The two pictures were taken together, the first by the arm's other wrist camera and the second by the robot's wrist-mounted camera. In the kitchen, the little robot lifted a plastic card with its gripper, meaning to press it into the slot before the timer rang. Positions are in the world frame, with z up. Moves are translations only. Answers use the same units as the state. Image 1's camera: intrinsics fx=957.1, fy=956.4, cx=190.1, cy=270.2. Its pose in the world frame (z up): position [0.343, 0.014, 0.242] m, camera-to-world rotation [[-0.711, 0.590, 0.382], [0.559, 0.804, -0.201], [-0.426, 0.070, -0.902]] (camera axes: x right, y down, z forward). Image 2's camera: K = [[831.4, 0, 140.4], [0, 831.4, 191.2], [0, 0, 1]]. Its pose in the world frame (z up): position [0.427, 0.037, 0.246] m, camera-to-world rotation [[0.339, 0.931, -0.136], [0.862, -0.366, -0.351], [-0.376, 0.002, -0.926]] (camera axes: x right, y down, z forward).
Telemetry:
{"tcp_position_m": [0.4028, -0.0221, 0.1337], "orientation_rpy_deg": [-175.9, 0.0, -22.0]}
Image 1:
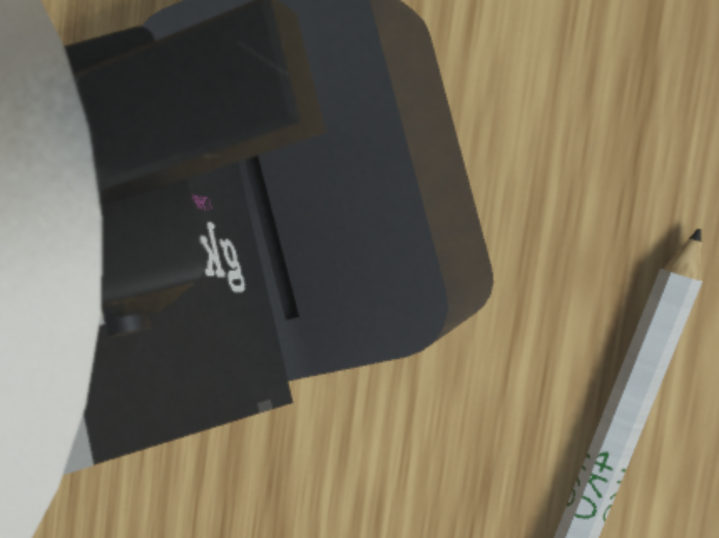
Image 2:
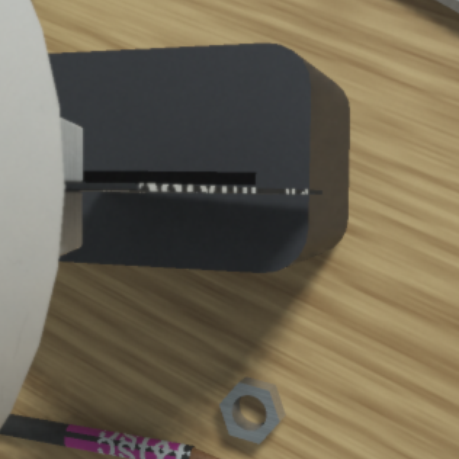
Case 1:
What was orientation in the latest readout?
[-175.9, 0.0, -22.0]
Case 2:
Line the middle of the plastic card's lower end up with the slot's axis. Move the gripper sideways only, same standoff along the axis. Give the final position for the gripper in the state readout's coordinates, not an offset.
[0.3935, -0.0367, 0.1337]
